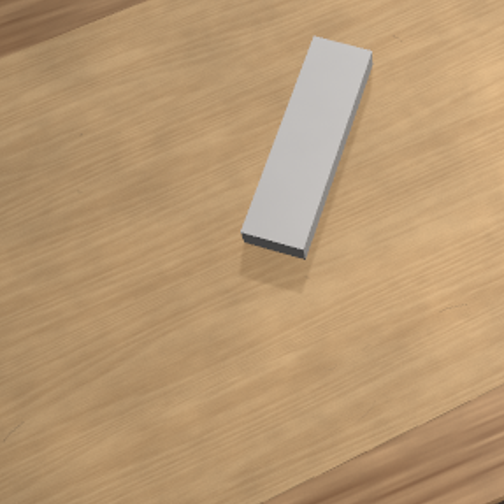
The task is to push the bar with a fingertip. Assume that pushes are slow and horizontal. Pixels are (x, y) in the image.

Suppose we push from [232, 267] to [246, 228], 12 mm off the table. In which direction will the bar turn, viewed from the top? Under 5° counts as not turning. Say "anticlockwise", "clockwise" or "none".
none
